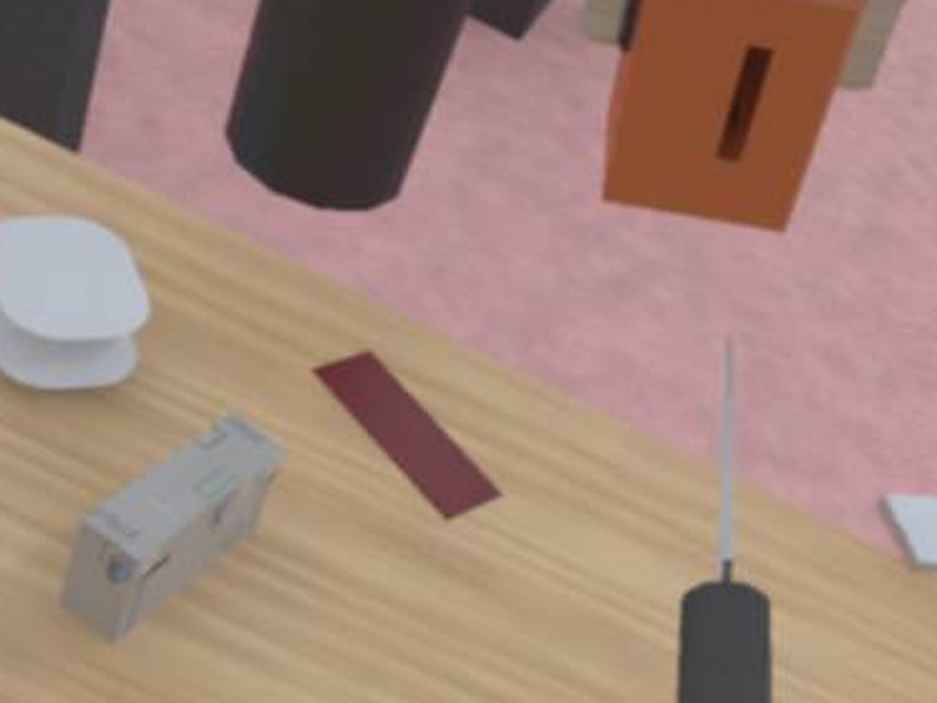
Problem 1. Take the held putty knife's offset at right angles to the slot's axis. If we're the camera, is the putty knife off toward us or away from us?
away from us
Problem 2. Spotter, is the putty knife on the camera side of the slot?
No
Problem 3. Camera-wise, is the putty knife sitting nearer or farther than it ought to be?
farther
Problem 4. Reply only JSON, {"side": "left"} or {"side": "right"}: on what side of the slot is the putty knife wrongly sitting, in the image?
{"side": "left"}
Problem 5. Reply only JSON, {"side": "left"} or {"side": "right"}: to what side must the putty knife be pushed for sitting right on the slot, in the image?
{"side": "right"}
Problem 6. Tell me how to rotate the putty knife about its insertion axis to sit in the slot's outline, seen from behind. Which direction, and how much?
Clockwise, 11 degrees
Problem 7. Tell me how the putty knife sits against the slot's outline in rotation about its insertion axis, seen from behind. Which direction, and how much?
Counterclockwise, 11 degrees
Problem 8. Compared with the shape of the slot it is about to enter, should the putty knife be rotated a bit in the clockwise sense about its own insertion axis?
Yes
